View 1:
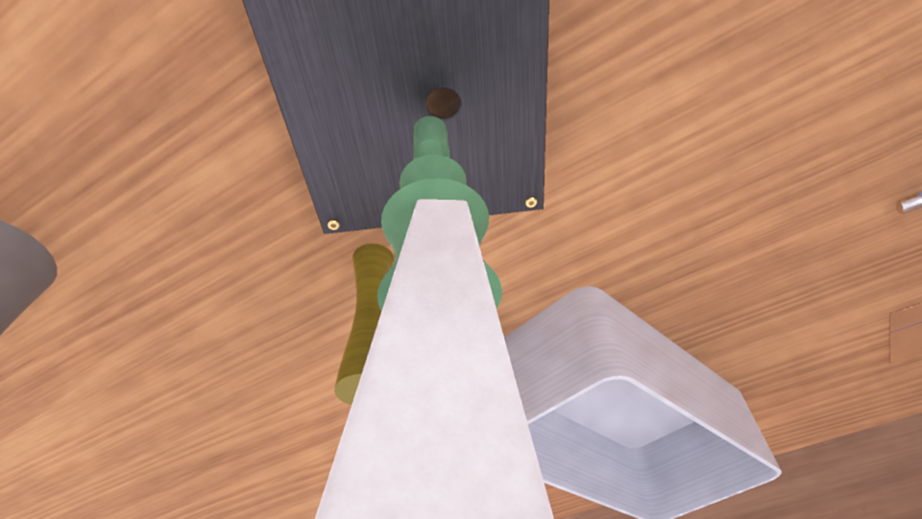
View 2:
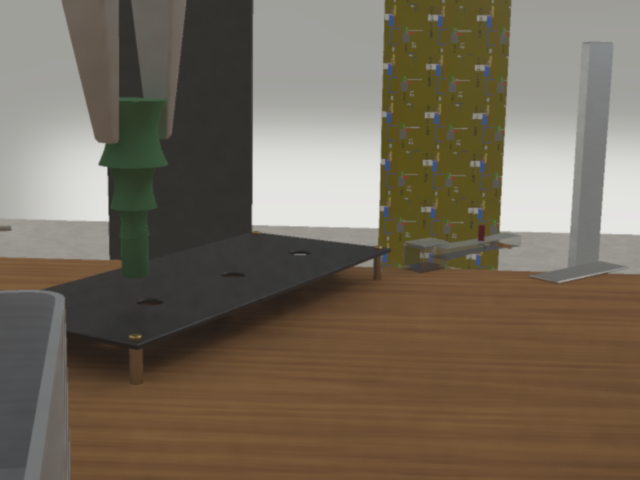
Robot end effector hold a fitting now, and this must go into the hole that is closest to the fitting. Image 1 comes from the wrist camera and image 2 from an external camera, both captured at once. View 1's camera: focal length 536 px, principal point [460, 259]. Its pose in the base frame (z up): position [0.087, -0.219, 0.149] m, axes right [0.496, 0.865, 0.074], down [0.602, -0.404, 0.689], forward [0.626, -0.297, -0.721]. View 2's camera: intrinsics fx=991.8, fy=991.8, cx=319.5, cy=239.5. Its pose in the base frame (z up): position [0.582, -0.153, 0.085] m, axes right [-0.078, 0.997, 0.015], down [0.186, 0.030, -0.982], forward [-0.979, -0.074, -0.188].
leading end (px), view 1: [429, 130]
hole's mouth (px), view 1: [443, 104]
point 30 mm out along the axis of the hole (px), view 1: [448, 151]
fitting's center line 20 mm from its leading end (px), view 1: [432, 164]
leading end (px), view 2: [135, 275]
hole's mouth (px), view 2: [150, 301]
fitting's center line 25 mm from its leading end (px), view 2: [134, 219]
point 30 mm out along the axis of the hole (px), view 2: [148, 234]
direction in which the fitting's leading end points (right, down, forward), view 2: [-0.02, 0.98, 0.19]
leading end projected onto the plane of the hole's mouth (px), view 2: [135, 301]
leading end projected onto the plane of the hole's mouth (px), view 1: [428, 114]
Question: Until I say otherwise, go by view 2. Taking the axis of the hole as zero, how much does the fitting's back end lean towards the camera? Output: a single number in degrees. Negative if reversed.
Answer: 0
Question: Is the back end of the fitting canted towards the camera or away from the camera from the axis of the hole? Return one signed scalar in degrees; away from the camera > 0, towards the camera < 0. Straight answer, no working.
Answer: 0
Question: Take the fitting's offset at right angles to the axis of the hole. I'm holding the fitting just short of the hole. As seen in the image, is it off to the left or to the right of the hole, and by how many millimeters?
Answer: To the left, 6 mm
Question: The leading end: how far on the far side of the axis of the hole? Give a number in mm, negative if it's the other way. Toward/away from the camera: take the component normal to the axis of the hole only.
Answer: 1
